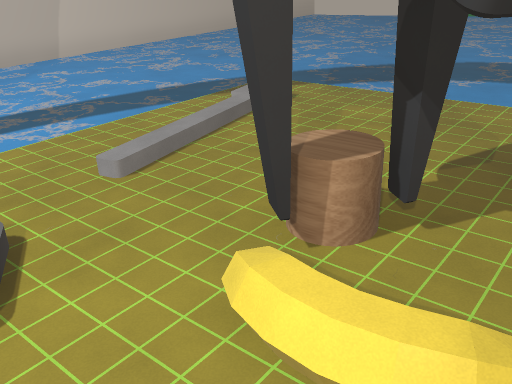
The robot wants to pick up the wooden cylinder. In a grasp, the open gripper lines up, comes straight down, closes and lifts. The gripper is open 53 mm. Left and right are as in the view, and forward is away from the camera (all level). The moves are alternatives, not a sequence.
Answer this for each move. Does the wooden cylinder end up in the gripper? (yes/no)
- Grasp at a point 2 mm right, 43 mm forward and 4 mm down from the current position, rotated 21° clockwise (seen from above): no
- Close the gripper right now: yes
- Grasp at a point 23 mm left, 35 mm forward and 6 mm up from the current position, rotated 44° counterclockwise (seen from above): no
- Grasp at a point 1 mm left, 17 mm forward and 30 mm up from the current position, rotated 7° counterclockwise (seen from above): no
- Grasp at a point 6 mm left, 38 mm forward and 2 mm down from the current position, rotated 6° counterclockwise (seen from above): no
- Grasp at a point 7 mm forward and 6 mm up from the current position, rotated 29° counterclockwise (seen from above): yes
